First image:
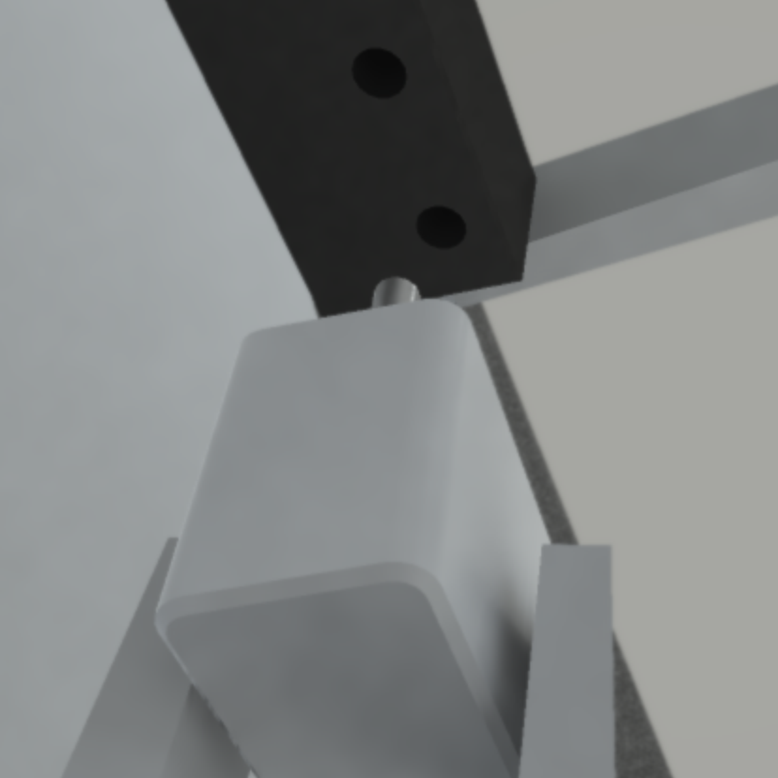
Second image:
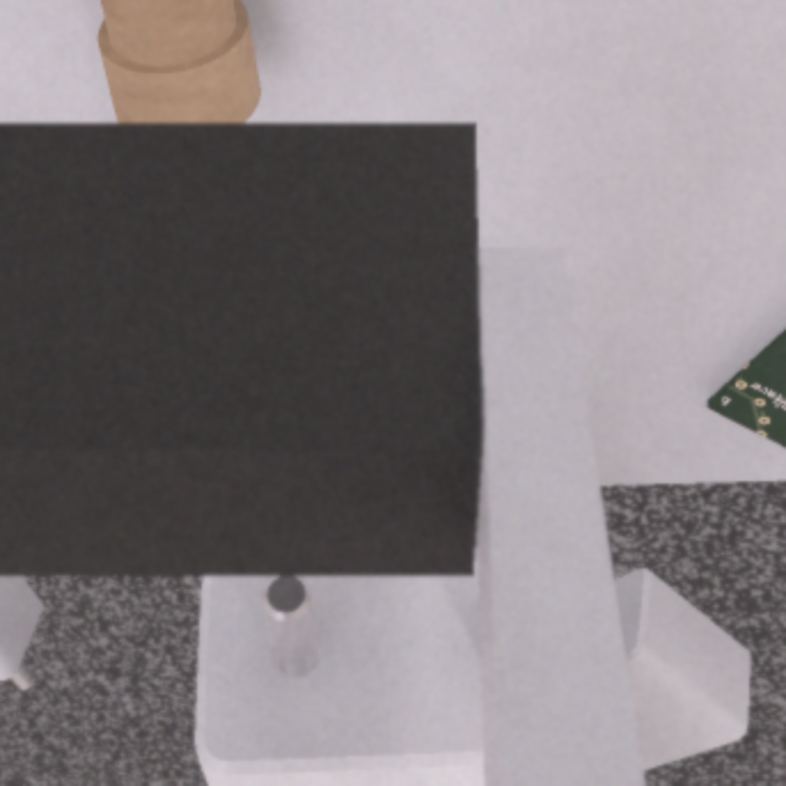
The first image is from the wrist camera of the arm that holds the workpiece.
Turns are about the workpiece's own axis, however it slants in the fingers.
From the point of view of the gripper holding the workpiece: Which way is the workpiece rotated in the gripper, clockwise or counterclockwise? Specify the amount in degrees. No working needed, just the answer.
Counterclockwise, 12.5 degrees
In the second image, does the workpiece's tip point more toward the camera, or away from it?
Toward
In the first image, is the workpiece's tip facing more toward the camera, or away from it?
Away
